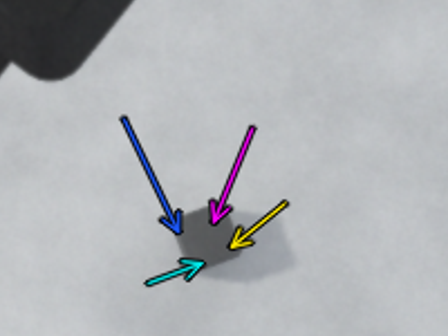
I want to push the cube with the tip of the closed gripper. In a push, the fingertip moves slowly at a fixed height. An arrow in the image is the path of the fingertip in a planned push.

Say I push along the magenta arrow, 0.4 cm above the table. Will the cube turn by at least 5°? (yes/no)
no
